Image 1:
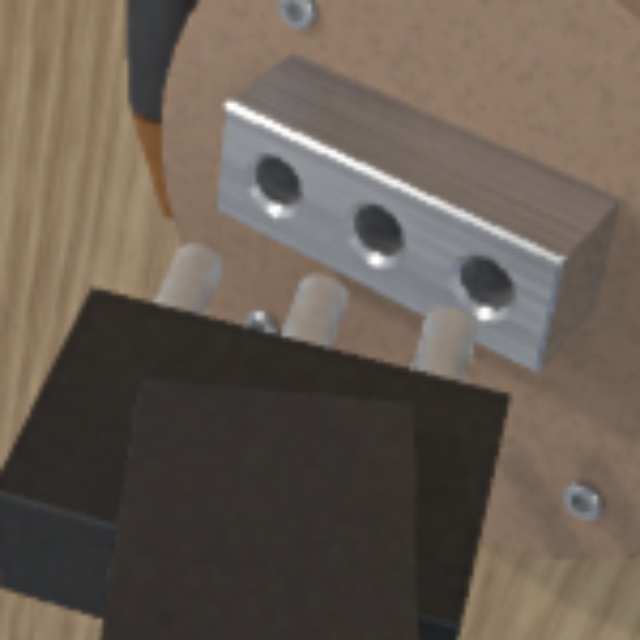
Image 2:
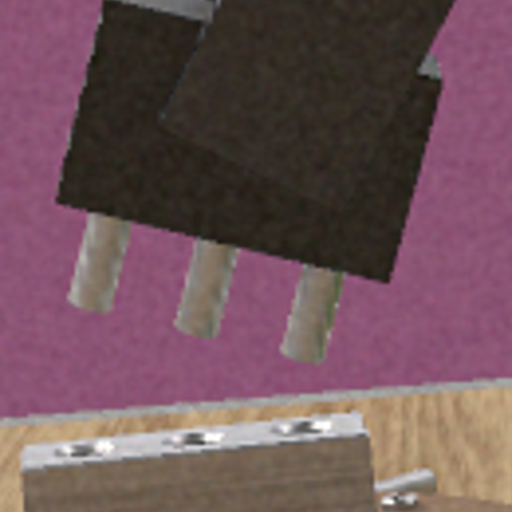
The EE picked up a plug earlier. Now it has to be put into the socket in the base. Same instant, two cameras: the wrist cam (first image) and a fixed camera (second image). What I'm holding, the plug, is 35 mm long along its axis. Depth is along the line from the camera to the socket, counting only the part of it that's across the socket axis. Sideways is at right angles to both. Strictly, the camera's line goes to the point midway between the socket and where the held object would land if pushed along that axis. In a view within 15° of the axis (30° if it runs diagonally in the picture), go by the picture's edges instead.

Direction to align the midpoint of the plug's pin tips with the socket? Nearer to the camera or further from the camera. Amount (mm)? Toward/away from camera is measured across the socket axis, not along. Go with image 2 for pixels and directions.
1 mm nearer
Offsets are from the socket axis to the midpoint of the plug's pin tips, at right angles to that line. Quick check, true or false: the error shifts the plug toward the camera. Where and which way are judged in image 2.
False
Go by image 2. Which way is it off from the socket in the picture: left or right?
Right
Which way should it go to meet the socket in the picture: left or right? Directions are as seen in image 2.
Left
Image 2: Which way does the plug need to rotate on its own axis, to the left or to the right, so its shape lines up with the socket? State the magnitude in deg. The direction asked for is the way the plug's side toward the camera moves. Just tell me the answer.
1° right
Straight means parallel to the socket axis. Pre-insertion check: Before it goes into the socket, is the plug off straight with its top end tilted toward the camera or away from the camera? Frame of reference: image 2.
Its top end is tilted 7° toward the camera.
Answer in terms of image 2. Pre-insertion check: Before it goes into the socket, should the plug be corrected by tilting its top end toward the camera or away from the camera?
Its top end should be tilted 7° away from the camera.
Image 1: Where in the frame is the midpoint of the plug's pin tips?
[323, 293]
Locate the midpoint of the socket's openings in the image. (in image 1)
[375, 234]
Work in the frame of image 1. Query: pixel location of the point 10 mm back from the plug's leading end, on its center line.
[296, 372]
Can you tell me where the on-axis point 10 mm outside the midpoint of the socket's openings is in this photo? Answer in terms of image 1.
[319, 284]
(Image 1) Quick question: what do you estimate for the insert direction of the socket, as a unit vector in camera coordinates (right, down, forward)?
[0.61, -0.38, 0.70]
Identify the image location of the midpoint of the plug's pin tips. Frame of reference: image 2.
[195, 330]
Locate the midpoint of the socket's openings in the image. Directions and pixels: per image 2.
[193, 439]
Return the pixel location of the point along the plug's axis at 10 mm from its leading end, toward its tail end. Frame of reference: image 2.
[218, 244]
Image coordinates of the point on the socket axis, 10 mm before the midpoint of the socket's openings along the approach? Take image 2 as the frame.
[184, 349]
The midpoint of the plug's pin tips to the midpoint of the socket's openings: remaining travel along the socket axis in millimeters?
12 mm
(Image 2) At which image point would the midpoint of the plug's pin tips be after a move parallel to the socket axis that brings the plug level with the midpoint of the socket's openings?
[206, 436]
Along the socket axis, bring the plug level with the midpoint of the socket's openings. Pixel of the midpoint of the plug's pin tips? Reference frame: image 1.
[389, 233]
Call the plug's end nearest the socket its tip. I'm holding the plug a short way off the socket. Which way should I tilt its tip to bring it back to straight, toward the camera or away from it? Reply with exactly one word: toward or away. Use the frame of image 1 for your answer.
toward
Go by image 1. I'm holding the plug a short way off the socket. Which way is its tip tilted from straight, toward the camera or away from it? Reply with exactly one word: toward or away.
away
